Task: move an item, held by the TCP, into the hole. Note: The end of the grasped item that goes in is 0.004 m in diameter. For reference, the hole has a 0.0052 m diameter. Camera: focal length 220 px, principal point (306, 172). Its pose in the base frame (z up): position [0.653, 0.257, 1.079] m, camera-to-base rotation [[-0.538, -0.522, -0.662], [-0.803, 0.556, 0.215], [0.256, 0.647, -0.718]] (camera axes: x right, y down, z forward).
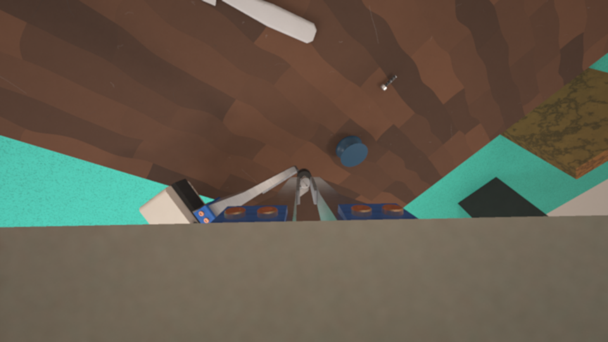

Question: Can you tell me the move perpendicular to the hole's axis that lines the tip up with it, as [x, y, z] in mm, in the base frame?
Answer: [-1.1, 0.8, 1.0]
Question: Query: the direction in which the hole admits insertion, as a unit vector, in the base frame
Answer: [-0.58, 0.18, -0.79]
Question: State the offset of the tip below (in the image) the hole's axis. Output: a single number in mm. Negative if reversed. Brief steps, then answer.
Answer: Tip at (304, 178), hole at (304, 178)
Gap along the axis ≈ 9.2 mm
Pushed straight in, it lands at (304, 176)
Its miss has a component of 2.0 px toward the top of the picture
Scale that way ≈ 1.21 px/mm
Offset = 2.0 / 1.21 = 1.7 mm
Final answer: -1.7
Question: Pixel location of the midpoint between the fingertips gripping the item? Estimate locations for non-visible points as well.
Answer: (305, 182)
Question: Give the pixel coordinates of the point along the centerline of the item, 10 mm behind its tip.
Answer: (304, 180)
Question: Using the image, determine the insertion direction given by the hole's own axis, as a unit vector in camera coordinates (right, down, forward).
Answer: [-0.03, -0.11, 0.99]
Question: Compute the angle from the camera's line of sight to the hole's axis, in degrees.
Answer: 8
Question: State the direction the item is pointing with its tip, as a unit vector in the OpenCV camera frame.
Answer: [-0.03, -0.16, 0.99]
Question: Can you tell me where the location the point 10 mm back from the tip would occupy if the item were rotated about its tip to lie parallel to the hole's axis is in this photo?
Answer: (304, 180)
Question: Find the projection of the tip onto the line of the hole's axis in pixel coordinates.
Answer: (304, 180)
